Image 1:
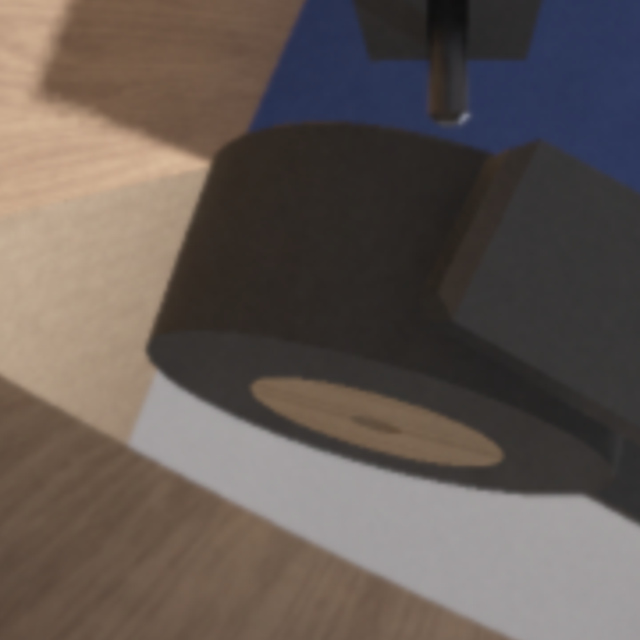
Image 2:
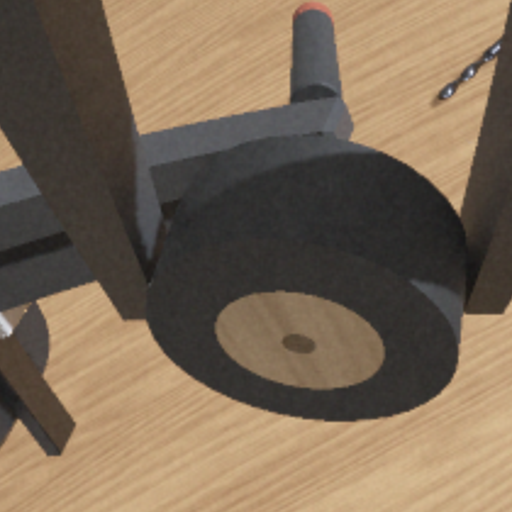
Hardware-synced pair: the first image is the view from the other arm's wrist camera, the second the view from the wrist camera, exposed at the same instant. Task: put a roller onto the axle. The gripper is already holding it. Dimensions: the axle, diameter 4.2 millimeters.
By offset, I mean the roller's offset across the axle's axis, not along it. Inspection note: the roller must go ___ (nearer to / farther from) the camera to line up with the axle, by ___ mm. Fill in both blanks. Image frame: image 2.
Nearer to, 2.0 mm

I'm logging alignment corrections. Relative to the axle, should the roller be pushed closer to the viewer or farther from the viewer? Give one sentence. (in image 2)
It should be pushed closer to the viewer.

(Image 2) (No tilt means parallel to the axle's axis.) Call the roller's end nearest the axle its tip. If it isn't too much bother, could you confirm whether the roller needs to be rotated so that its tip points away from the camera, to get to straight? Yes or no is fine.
Yes

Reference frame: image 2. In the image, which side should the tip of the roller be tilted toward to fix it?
Left

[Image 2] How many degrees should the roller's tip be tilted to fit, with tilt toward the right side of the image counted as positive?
-11°
